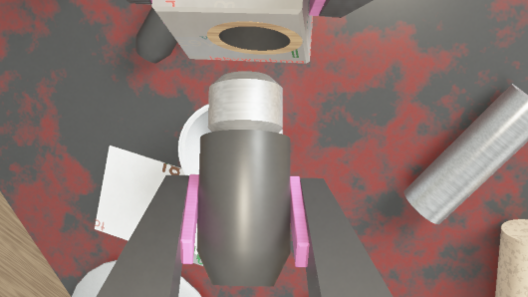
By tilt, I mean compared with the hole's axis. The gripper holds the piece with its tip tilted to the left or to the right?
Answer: The tip is tilted to the left.
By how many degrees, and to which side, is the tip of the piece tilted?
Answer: 4° to the left
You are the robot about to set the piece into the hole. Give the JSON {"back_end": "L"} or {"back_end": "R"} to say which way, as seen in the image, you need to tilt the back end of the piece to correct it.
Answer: {"back_end": "L"}
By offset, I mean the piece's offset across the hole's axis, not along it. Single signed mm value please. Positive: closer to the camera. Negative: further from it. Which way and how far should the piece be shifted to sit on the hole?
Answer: -2.8
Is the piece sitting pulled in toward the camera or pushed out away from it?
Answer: Pulled in toward the camera, 2.8 mm.
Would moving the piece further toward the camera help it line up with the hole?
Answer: No
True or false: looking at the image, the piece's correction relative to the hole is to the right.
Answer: True
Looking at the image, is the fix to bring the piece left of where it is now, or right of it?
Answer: The fix is to bring it right.
